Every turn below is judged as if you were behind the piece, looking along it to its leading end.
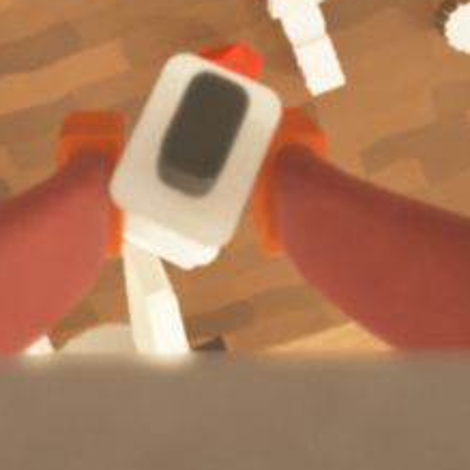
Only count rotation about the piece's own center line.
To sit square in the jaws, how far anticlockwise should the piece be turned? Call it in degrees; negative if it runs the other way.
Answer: 26
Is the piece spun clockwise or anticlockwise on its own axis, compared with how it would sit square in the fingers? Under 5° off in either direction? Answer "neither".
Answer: clockwise
